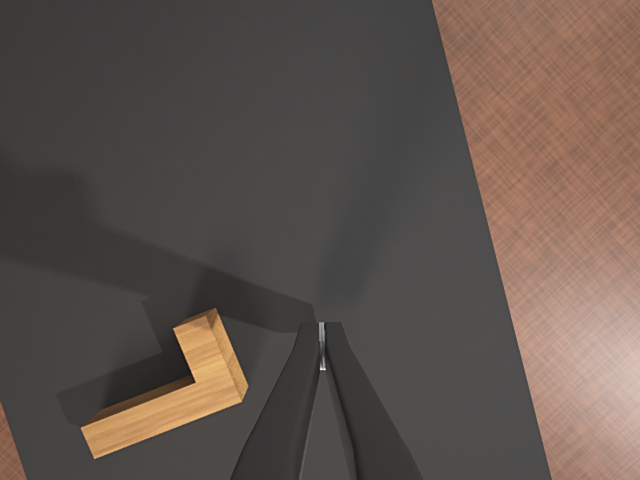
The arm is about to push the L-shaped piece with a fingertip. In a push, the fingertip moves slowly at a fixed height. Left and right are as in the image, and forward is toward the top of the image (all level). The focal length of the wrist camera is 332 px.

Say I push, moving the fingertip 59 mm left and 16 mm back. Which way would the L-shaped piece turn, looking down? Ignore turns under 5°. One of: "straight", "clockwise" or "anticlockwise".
anticlockwise

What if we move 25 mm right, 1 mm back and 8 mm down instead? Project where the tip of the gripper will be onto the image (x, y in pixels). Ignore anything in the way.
[372, 332]

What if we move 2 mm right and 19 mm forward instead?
[325, 295]

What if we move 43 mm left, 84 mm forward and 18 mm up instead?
[213, 144]

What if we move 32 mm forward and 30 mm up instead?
[322, 278]

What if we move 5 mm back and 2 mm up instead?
[321, 347]

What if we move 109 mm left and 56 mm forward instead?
[82, 213]
